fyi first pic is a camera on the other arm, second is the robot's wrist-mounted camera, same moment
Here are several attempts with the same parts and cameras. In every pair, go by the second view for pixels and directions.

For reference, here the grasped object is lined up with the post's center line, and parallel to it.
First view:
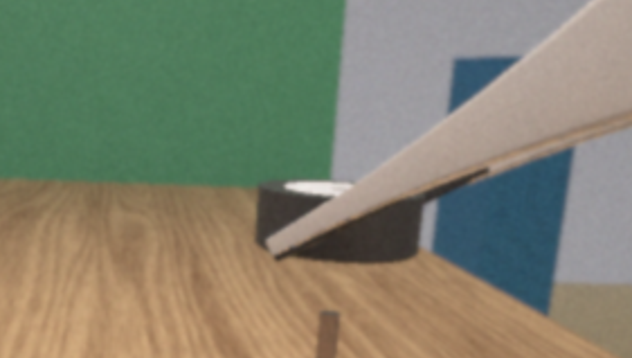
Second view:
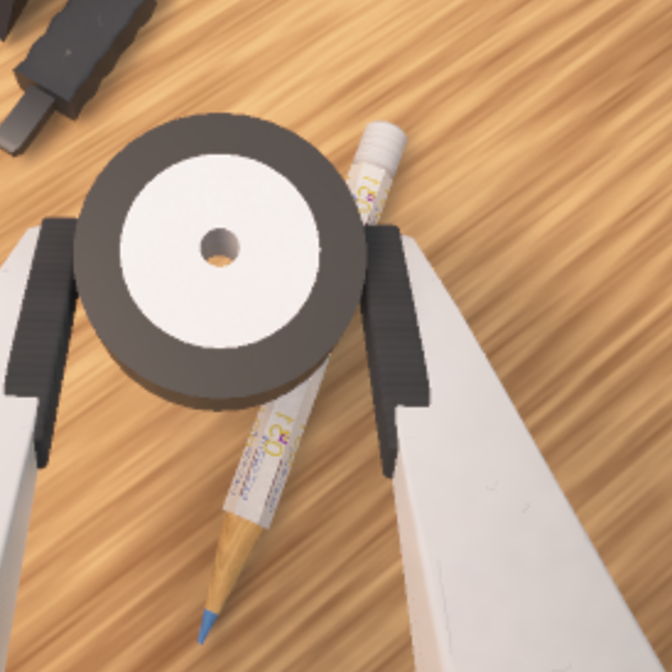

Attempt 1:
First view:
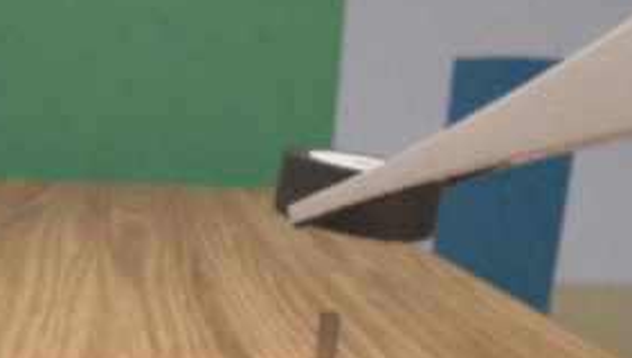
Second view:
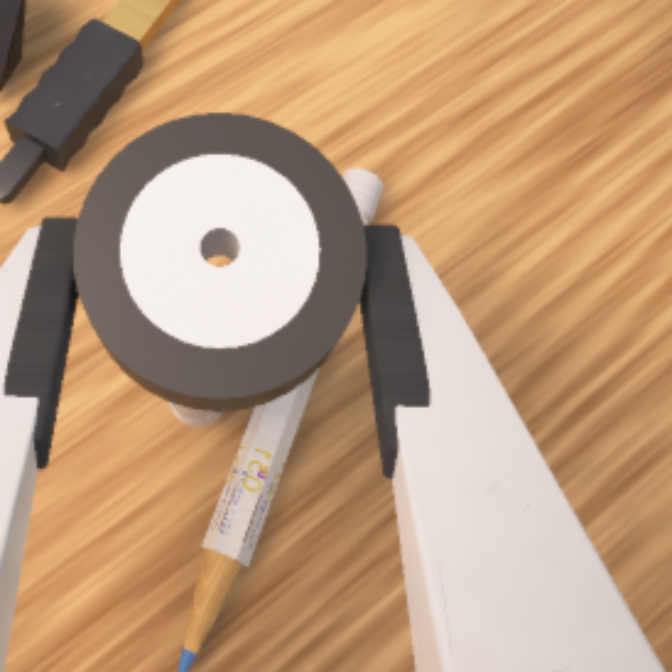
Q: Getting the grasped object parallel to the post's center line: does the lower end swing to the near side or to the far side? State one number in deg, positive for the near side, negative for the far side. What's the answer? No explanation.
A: 6.9
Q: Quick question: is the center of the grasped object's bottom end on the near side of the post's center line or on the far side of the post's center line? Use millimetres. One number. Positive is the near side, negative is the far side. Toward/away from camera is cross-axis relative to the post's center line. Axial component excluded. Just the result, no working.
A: 2.3
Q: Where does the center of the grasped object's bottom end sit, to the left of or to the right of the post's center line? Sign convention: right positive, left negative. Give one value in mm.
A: 5.0
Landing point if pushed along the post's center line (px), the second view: [219, 322]

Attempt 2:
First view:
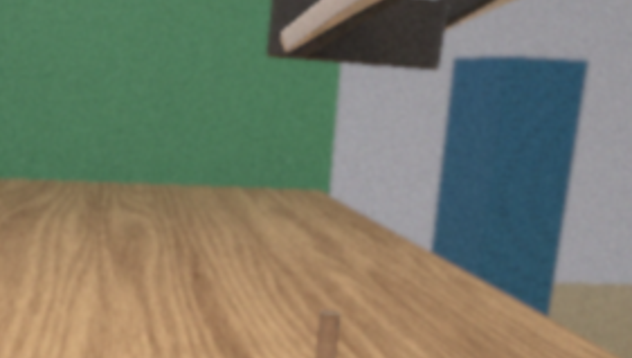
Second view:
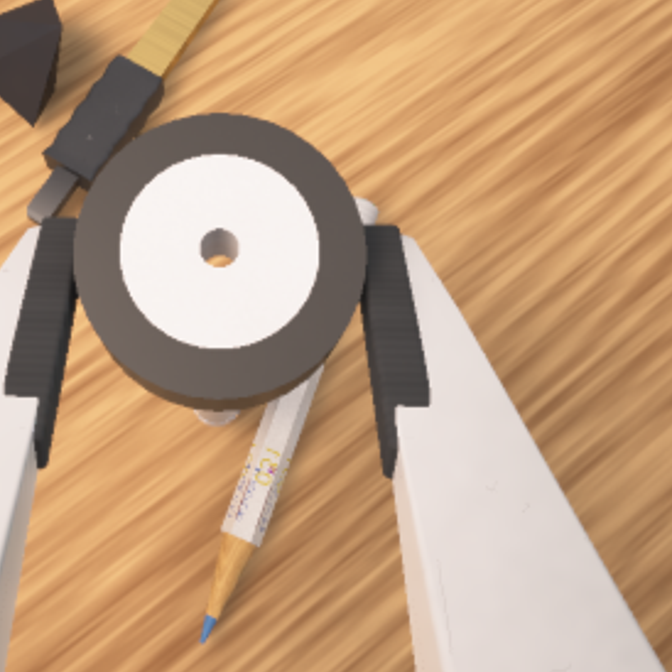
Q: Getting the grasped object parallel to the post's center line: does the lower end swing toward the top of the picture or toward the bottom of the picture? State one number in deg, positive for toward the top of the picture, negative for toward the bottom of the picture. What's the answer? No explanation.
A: -2.0
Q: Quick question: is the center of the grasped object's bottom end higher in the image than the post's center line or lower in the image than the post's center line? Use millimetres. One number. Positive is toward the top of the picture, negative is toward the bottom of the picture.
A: 0.1
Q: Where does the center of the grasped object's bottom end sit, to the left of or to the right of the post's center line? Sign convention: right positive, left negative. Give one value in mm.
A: 0.0
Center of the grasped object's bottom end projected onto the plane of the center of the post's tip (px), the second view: [217, 354]

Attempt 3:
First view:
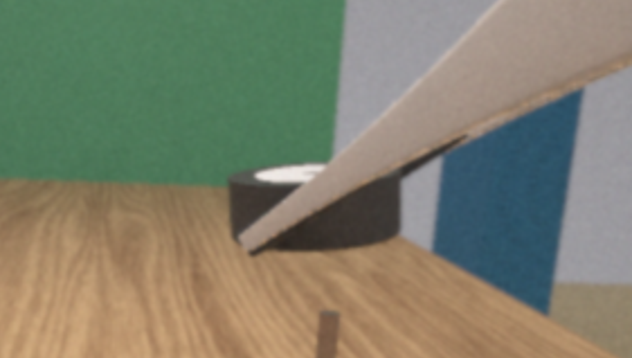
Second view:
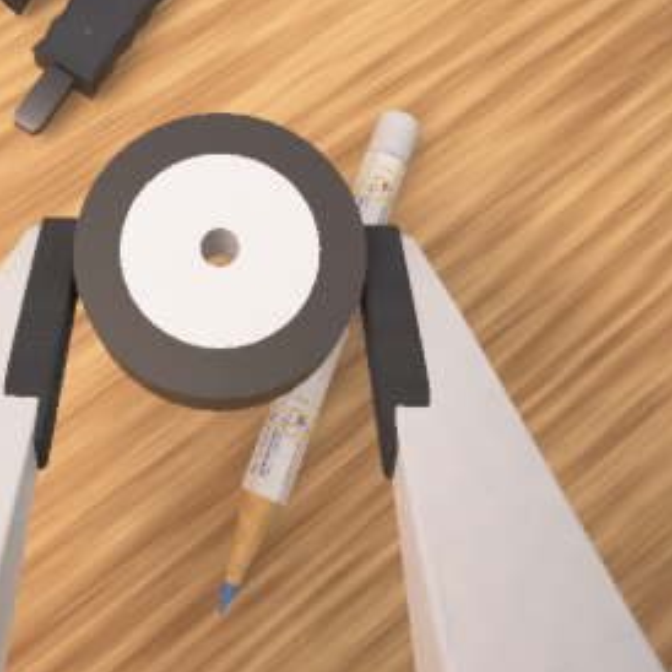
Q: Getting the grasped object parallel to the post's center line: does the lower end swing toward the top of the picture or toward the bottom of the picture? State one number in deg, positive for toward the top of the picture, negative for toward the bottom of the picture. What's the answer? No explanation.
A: 4.7
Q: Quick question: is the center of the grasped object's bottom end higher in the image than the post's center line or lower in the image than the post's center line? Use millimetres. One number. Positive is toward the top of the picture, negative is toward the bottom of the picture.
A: 1.7
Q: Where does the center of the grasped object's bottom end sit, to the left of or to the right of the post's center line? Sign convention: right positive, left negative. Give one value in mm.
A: -10.6
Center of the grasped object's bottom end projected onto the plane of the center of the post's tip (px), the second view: [209, 293]

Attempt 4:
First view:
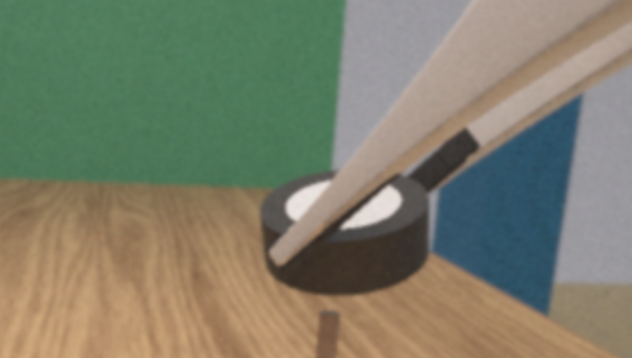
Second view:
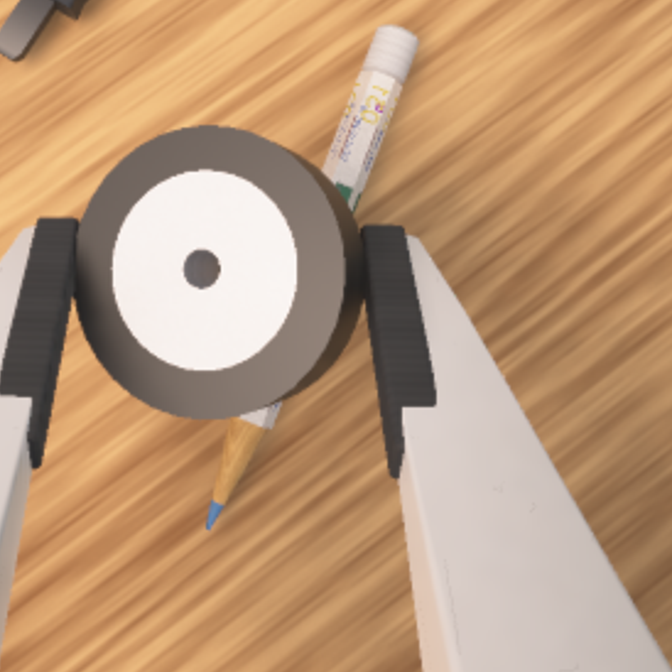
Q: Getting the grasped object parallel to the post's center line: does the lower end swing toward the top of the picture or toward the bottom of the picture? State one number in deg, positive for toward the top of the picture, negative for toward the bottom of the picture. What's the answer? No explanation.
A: 0.6
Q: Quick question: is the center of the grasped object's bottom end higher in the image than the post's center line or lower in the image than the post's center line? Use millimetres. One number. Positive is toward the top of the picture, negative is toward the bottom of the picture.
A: -2.5
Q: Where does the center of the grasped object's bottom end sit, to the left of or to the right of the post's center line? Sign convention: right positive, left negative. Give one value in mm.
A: 1.6
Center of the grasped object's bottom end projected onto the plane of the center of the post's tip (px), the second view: [234, 272]

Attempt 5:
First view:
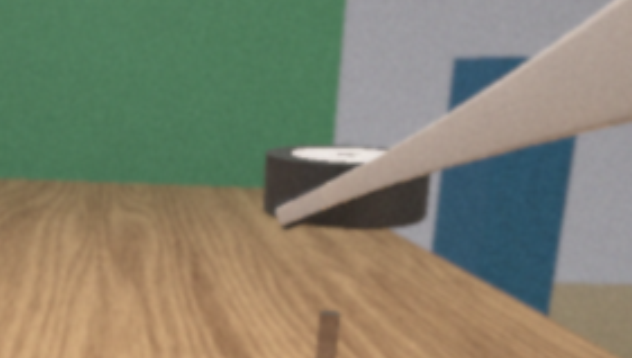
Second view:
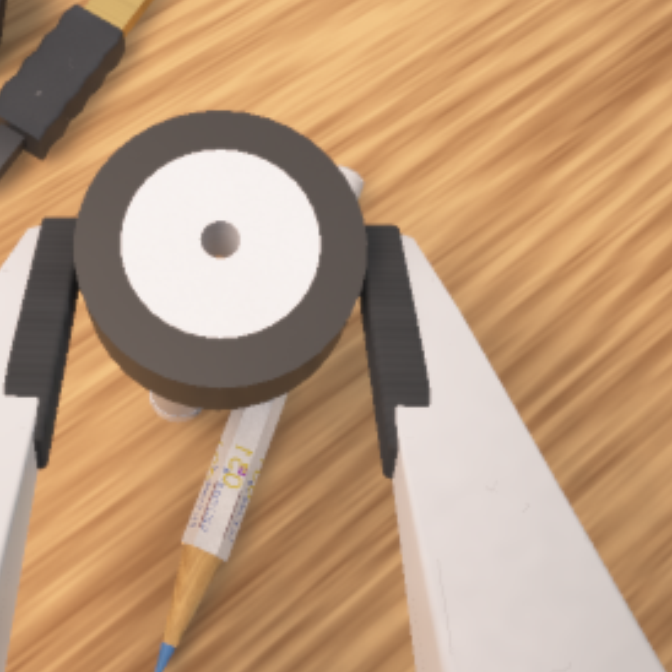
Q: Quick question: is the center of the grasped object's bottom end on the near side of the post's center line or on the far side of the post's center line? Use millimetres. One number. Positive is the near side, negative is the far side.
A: -0.7
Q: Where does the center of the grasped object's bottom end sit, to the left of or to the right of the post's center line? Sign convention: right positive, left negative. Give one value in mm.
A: 4.0
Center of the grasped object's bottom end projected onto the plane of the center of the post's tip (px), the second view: [209, 320]
